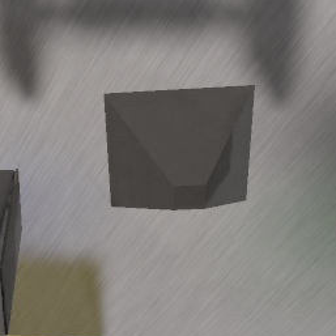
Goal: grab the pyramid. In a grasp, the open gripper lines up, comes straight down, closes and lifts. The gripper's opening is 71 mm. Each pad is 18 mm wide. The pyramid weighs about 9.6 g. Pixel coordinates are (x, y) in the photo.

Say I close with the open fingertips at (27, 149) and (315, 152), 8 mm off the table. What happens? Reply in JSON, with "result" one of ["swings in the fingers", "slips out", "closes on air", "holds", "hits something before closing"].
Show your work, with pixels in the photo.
Way in: clear.
The fingers overlap it by 10 mm from their tips.
They meet a corner or a slope.
That's too steep for friction to hold.
Answer: {"result": "slips out"}
